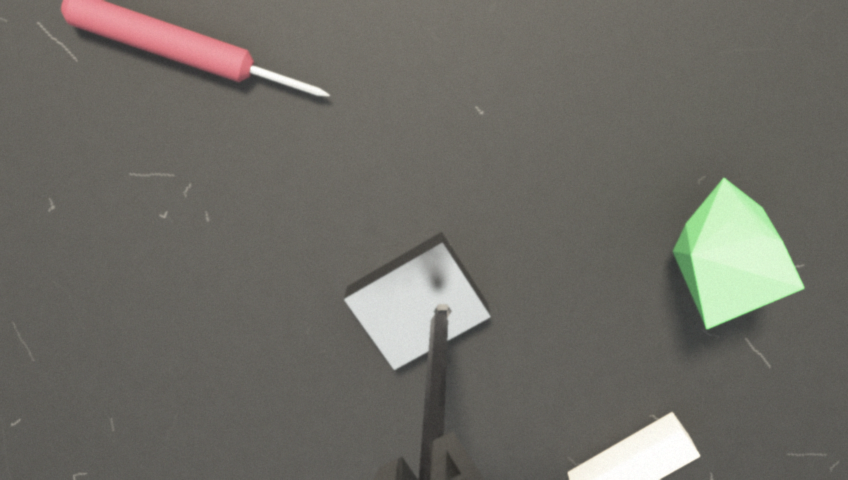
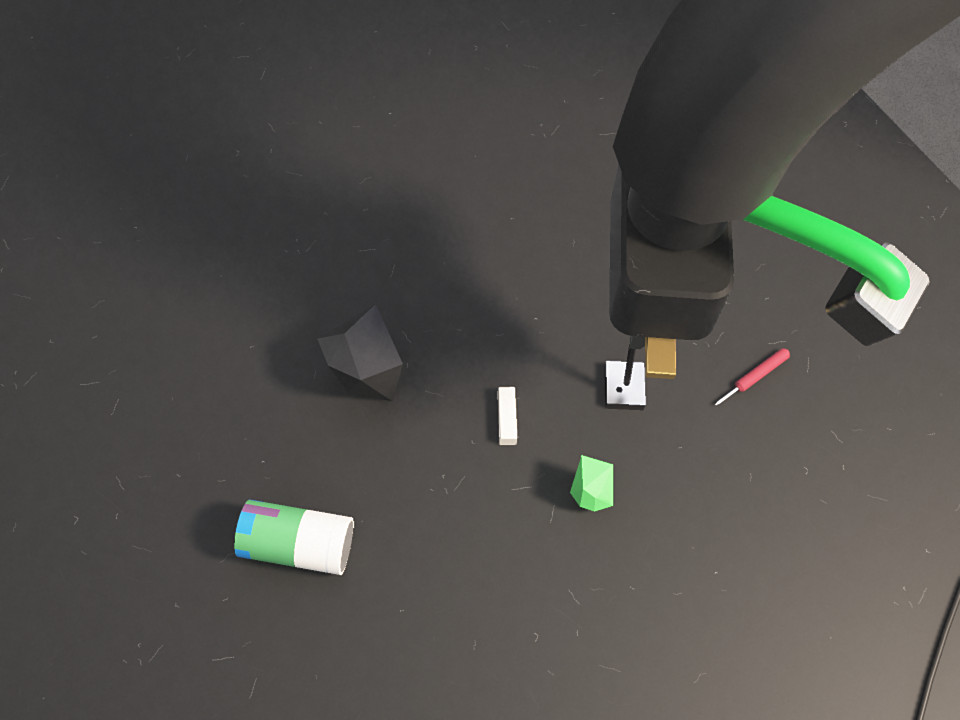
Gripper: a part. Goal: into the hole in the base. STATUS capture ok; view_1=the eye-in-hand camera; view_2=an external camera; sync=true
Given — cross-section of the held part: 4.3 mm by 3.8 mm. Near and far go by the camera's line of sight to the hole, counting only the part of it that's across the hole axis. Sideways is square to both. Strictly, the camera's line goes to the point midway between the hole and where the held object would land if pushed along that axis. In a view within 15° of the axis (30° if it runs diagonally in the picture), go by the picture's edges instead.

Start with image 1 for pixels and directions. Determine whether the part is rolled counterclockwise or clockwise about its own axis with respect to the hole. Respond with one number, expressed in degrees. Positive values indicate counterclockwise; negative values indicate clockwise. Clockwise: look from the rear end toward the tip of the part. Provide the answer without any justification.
-2

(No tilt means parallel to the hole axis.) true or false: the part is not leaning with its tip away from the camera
true

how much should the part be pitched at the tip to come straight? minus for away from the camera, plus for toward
-6°

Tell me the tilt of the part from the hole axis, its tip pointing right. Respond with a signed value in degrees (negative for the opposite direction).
3

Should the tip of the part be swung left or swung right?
It should be swung left.

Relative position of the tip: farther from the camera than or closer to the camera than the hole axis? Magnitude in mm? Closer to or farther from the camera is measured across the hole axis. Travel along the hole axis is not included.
2.9 mm closer
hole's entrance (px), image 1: (442, 311)
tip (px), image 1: (439, 319)
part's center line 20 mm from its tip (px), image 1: (436, 367)
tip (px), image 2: (626, 383)
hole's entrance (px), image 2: (619, 389)
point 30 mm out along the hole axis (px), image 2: (626, 368)
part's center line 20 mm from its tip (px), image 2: (629, 366)
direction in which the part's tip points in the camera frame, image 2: [0.04, 0.53, 0.84]
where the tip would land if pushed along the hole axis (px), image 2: (624, 390)
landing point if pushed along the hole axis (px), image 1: (438, 301)
